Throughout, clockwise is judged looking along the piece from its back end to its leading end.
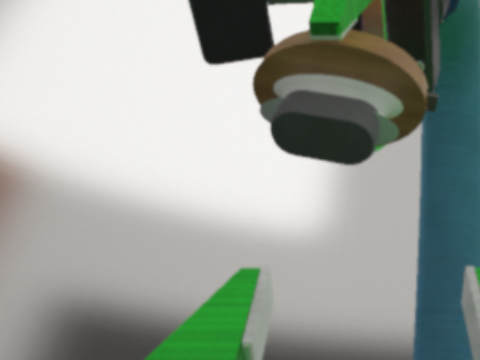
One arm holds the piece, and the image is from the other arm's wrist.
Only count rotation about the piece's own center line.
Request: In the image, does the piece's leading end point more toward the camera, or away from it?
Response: Toward
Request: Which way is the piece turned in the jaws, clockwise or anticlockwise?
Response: Anticlockwise
